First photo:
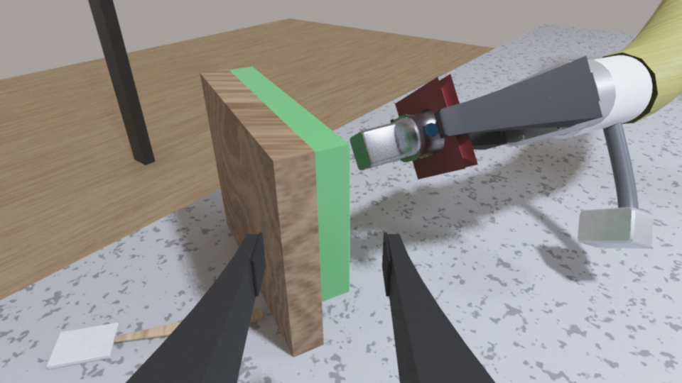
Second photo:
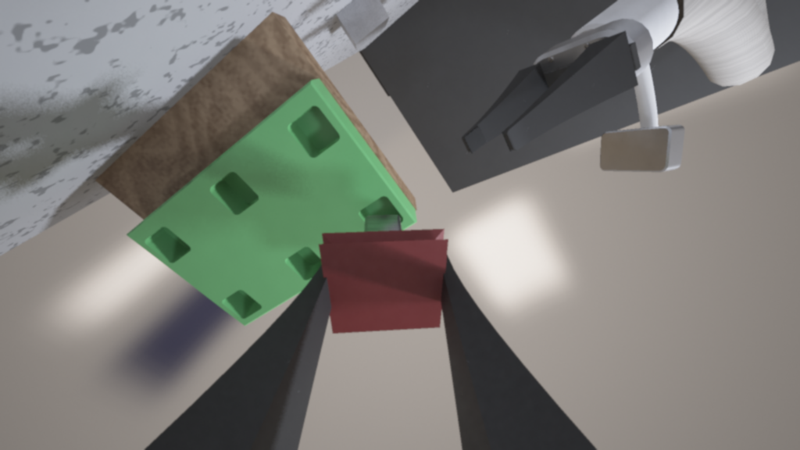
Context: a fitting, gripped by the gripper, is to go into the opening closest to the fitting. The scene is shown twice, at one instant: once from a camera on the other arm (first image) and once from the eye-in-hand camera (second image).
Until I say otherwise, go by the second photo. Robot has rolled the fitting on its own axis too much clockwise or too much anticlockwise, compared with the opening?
clockwise
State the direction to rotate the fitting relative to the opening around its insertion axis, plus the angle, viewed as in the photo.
counterclockwise, 34°
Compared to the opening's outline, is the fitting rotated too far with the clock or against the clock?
with
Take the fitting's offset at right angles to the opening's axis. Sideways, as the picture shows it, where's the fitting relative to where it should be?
Too far right
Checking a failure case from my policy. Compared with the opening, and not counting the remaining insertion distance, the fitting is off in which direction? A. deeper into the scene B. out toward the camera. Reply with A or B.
A
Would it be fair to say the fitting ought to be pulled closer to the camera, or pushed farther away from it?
pulled
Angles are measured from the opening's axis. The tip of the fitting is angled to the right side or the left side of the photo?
It is angled to the left side.
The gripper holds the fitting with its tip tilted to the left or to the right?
The tip is tilted to the left.
